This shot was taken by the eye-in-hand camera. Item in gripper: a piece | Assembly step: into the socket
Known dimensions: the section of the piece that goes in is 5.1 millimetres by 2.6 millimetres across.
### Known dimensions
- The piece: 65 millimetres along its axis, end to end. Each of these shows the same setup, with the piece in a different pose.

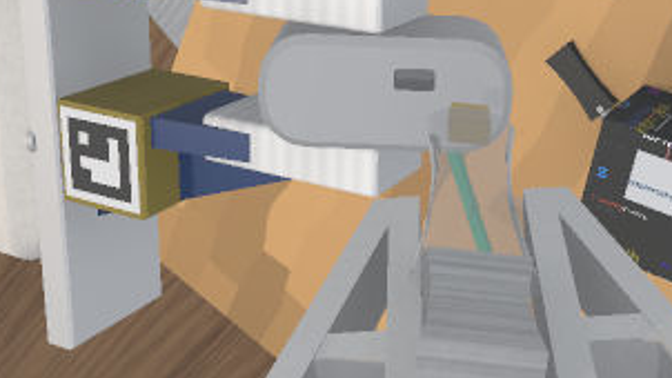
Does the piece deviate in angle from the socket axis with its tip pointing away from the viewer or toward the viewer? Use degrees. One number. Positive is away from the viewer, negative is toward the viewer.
0
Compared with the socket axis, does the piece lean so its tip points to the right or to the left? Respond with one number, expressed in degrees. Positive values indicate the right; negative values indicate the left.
2
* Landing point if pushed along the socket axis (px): [467, 103]

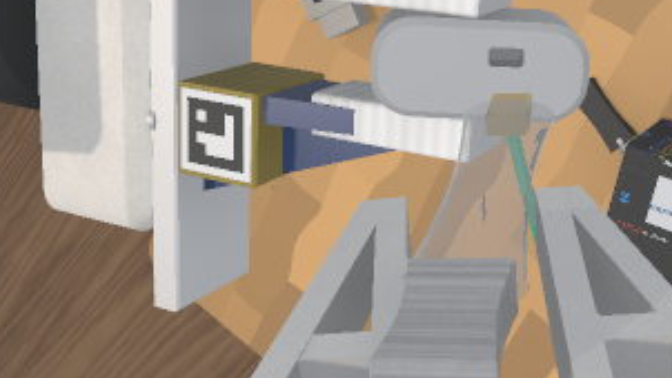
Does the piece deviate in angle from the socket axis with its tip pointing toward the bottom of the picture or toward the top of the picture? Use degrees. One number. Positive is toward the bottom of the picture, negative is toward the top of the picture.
-6
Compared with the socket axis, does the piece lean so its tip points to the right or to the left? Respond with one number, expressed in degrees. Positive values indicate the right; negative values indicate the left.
10
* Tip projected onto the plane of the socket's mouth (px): [497, 61]

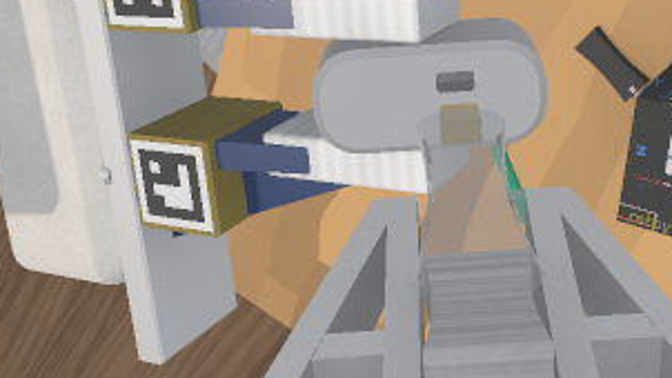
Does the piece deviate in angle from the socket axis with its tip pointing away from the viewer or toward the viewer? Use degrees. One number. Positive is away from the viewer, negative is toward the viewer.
0
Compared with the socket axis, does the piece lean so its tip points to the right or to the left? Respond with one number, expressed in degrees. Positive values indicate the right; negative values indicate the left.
0
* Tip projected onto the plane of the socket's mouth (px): [455, 81]

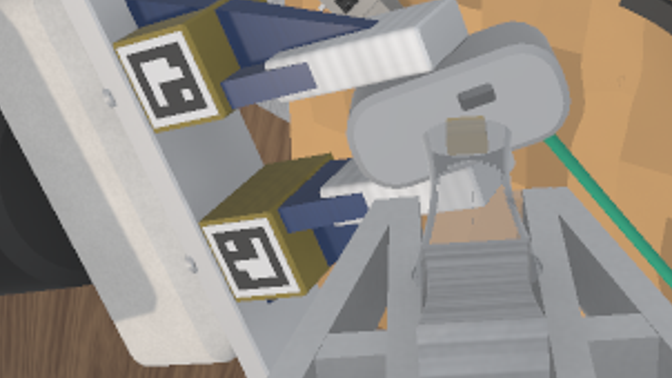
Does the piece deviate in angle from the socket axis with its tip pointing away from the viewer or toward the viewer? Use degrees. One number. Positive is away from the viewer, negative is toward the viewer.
4
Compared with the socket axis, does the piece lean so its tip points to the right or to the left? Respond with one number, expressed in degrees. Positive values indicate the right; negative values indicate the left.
1
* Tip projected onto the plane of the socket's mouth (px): [460, 85]
